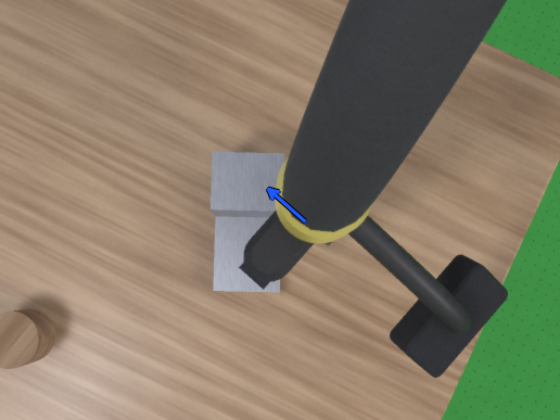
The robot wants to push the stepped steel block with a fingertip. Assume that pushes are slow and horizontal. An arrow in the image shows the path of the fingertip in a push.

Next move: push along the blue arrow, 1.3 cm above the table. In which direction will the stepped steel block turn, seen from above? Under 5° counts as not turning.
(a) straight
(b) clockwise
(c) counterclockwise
c
